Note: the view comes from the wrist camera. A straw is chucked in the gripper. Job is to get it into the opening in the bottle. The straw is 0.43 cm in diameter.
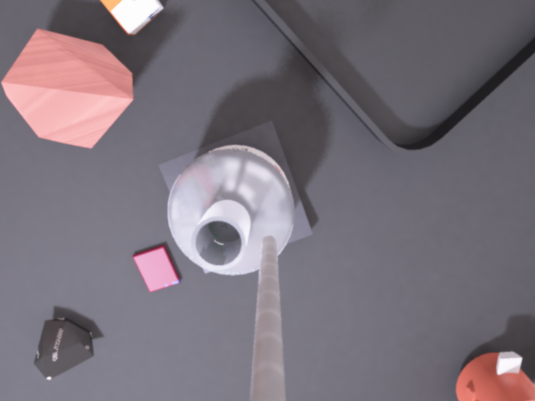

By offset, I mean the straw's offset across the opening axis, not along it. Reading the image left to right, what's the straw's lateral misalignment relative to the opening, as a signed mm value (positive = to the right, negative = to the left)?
+15 mm
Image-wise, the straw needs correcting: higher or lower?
Lower
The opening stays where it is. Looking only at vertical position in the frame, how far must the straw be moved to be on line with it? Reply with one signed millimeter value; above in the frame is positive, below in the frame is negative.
-1 mm
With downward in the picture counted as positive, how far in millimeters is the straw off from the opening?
-1 mm
